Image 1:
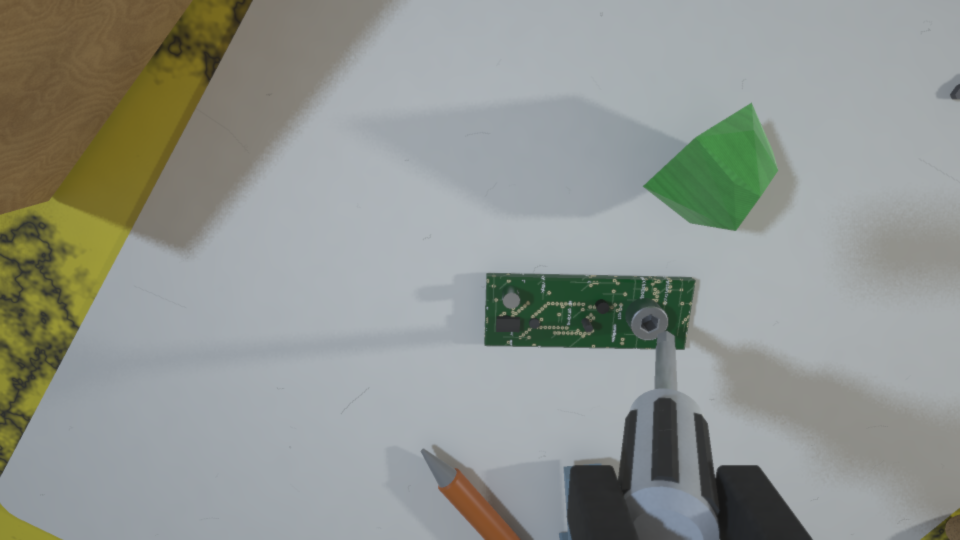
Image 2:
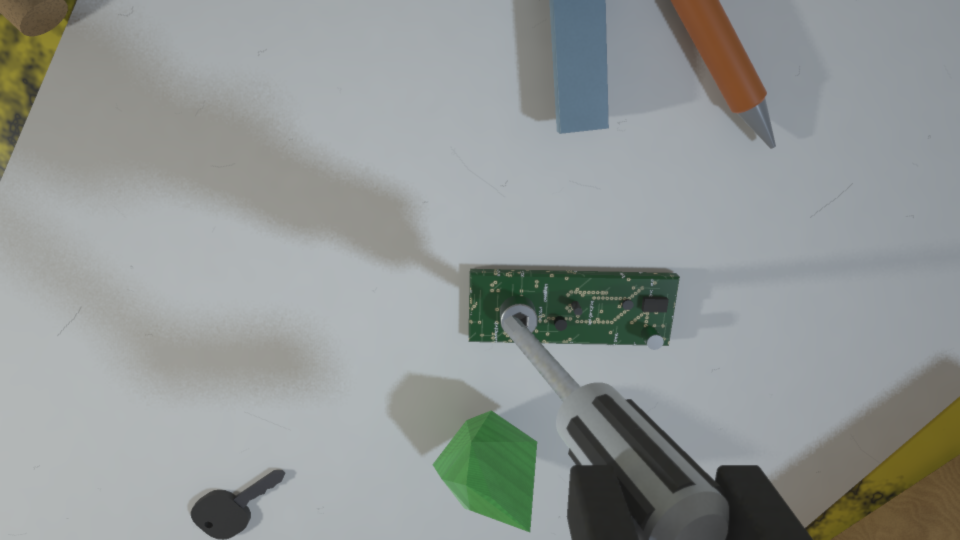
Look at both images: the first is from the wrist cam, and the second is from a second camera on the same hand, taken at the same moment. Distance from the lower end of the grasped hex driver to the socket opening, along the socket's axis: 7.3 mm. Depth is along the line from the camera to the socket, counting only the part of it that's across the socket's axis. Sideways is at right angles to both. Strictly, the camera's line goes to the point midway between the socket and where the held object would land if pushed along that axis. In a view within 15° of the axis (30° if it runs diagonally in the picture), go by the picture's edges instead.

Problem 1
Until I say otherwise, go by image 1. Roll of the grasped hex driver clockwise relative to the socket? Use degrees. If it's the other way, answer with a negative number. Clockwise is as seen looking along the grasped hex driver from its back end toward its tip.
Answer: -1

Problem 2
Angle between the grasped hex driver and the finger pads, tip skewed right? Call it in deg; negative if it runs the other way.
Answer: 18

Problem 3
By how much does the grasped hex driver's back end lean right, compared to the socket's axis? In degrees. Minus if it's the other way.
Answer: -13

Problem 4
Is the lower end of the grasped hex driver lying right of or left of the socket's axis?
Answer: Right

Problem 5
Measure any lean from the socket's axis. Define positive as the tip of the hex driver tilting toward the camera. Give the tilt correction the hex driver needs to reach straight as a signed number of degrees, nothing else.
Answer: 13

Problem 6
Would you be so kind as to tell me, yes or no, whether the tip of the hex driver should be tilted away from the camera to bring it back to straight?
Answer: No

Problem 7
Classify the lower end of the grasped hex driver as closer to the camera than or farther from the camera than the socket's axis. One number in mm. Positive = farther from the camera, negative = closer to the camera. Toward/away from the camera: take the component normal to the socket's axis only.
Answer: 4.6

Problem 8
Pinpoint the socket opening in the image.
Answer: [649, 323]

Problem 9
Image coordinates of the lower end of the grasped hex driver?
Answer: [665, 338]

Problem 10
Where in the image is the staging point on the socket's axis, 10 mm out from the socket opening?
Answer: [658, 335]

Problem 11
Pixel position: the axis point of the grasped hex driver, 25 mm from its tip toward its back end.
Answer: [665, 368]

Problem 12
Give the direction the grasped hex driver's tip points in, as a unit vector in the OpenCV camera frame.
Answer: [0.31, -0.28, 0.91]

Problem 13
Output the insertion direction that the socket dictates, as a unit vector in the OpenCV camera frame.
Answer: [0.00, -0.32, 0.95]

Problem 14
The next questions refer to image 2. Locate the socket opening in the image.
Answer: [519, 321]

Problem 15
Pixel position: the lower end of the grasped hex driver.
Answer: [510, 323]

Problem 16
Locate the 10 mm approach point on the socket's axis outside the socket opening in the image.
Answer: [521, 333]

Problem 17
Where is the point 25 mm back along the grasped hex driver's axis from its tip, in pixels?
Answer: [538, 356]

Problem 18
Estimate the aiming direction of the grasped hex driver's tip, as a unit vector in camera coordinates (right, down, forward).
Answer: [-0.31, -0.35, 0.88]

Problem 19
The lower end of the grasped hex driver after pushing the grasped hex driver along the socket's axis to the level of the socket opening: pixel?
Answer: [509, 314]

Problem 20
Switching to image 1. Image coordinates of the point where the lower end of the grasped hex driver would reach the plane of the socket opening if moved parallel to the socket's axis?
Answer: [659, 330]
